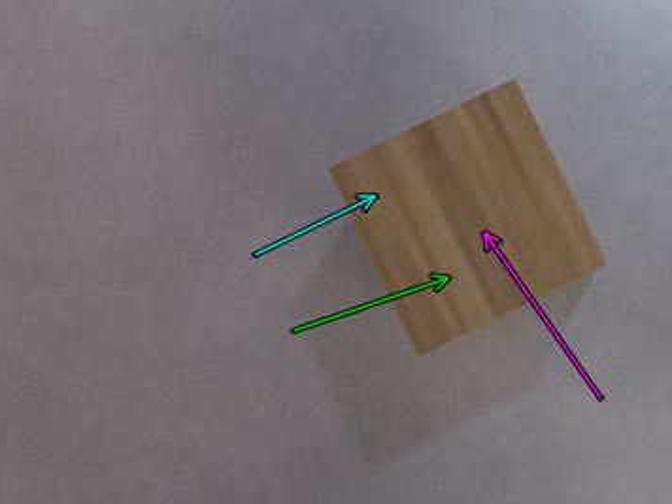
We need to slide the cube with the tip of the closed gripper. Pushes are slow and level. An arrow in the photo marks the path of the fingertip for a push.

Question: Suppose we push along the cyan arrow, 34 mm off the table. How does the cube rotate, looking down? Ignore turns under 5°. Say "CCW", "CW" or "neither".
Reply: CW
